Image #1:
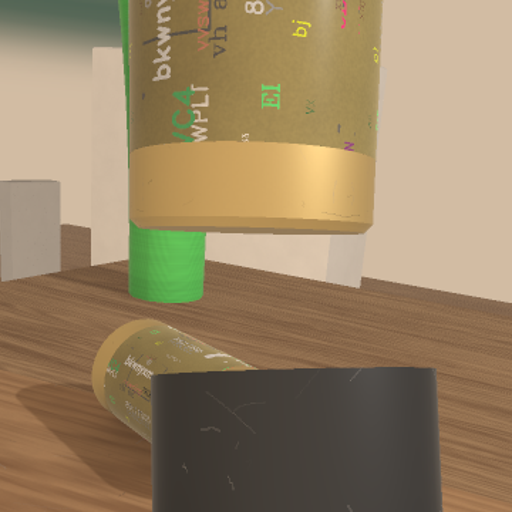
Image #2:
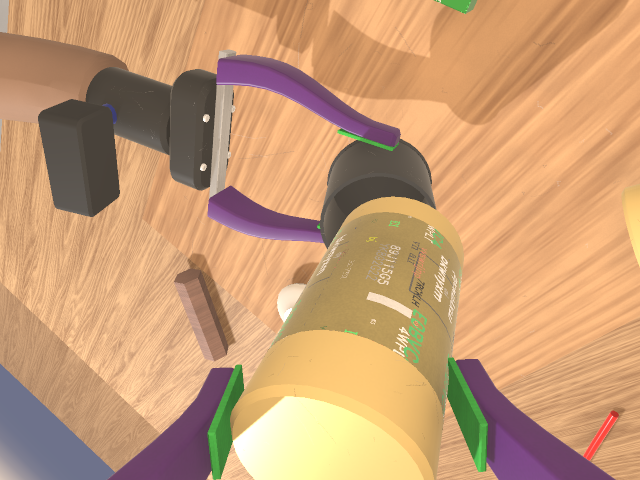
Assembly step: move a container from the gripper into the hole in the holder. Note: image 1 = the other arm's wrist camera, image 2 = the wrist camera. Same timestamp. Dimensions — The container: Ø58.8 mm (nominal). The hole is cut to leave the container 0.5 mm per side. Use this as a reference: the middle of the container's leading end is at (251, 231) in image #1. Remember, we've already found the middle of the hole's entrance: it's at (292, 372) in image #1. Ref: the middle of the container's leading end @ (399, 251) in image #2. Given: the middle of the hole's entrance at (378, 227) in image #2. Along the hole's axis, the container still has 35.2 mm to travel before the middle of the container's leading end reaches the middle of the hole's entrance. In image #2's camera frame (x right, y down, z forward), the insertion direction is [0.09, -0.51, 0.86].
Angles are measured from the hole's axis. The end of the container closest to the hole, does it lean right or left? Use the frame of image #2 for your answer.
It leans right.
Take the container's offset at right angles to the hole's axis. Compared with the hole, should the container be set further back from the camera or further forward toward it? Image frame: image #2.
Further back
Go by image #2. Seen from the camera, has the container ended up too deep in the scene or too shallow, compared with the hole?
Too shallow
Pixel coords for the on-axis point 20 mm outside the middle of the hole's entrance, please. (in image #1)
(290, 286)
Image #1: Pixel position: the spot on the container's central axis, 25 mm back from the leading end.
(253, 126)
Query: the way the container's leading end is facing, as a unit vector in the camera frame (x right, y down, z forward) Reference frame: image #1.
[-0.02, 0.99, 0.13]
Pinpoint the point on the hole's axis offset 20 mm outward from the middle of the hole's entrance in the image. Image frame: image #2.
(378, 247)
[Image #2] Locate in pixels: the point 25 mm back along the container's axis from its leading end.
(388, 283)
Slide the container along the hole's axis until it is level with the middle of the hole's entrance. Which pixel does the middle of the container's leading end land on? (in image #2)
(396, 216)
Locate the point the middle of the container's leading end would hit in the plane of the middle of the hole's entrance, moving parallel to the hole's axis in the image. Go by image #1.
(254, 374)
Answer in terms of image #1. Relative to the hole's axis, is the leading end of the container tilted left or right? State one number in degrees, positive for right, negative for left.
-3
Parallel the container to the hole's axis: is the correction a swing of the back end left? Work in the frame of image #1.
Yes
